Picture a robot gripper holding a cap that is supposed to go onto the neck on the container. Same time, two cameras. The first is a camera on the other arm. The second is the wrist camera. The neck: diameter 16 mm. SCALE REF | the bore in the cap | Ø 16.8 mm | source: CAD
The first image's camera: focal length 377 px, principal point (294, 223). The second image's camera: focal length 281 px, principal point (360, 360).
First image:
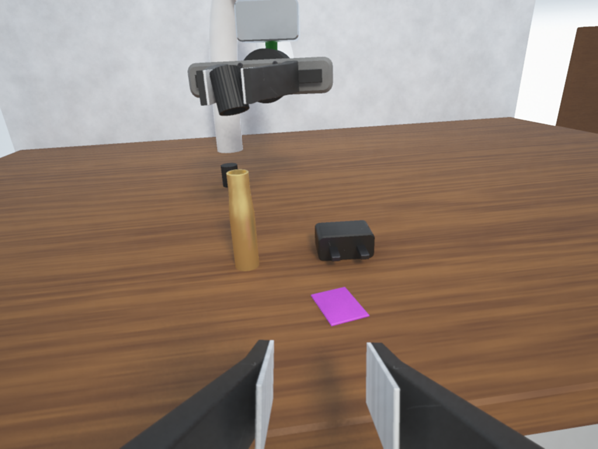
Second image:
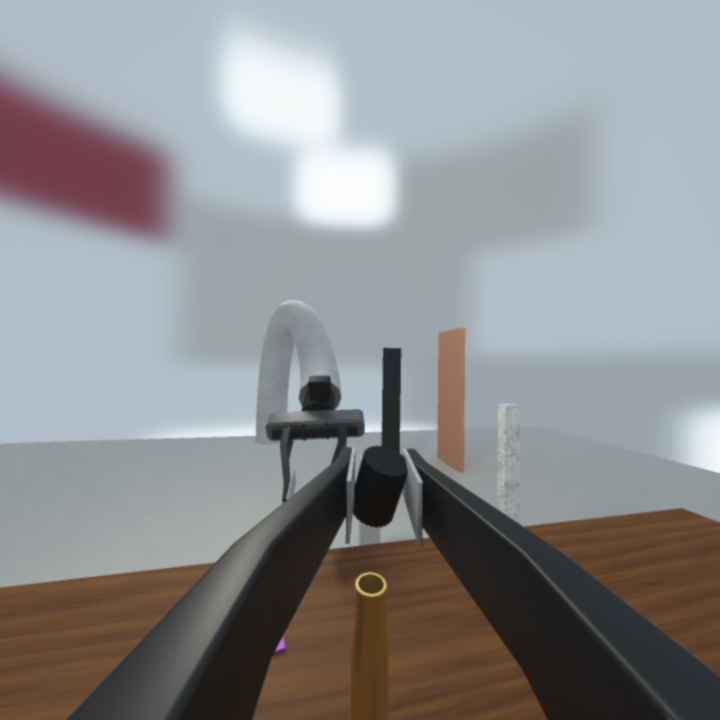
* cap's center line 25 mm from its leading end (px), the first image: (225, 75)
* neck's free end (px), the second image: (370, 583)
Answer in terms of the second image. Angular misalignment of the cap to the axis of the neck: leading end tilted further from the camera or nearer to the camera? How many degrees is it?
further, 16°
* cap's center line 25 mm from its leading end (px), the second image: (384, 465)
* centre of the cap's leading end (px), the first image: (234, 111)
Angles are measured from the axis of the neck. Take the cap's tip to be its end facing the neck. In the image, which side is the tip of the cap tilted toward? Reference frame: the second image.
Left
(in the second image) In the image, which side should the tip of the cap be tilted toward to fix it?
Right
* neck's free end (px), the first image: (237, 172)
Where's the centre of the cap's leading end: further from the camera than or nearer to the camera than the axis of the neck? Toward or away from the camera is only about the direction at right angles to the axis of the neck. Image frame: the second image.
nearer
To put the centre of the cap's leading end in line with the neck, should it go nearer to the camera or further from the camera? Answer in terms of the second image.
further
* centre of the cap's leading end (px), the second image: (371, 508)
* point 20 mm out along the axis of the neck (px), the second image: (371, 543)
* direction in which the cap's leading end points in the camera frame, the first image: [0.23, 0.97, 0.08]
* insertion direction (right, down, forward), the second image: [-0.02, 1.00, -0.02]
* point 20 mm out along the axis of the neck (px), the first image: (234, 144)
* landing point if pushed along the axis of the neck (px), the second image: (370, 595)
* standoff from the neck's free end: 4.18 cm
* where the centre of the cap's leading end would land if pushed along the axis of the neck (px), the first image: (240, 169)
